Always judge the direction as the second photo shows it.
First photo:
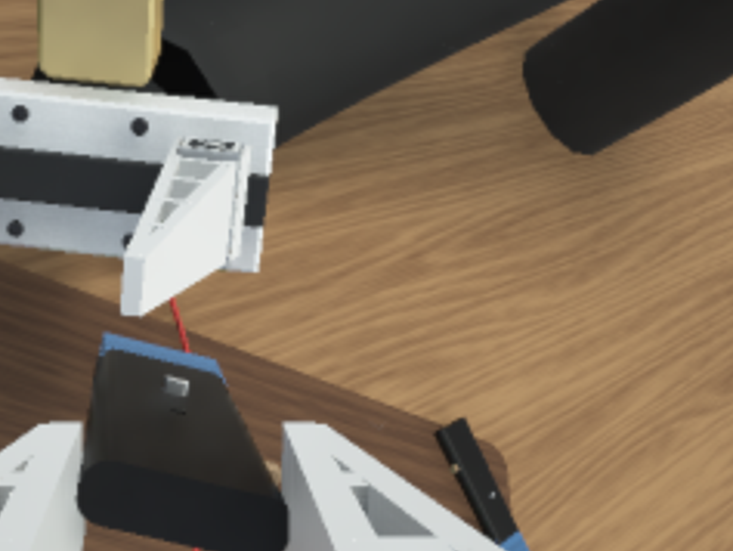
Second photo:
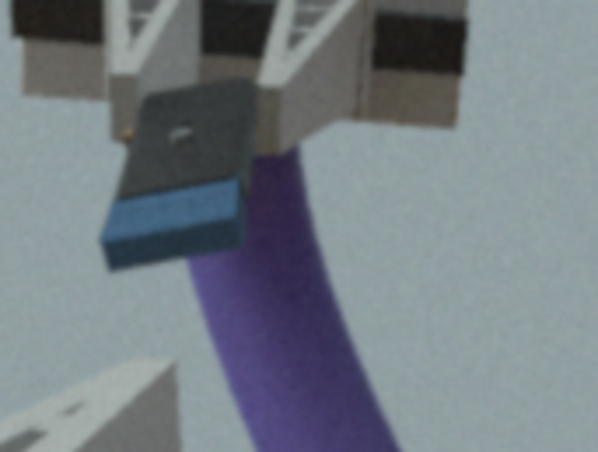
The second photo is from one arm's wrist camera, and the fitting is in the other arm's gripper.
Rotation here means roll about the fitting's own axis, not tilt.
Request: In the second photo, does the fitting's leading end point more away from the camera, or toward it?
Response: toward
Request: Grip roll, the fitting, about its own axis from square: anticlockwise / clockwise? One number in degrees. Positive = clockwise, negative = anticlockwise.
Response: -15
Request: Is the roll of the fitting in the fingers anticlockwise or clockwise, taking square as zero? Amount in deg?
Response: anticlockwise, 15 degrees
